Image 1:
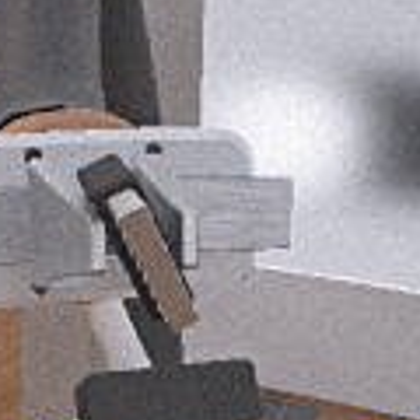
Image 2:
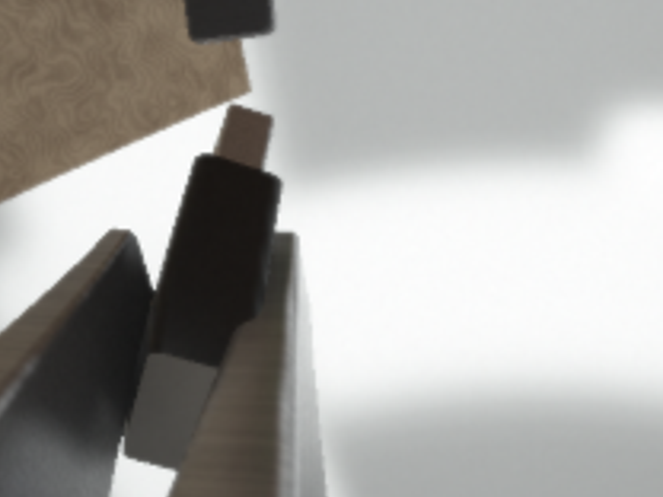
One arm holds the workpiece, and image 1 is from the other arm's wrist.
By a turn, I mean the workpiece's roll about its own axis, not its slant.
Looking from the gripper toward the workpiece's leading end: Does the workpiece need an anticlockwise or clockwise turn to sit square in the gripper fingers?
Anticlockwise

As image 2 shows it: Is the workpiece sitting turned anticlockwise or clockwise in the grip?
Clockwise

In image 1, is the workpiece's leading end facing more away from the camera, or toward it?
Toward

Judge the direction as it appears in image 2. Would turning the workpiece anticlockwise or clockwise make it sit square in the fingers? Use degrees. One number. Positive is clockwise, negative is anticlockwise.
-26

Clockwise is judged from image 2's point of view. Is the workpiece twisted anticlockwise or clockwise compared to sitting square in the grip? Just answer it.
Clockwise
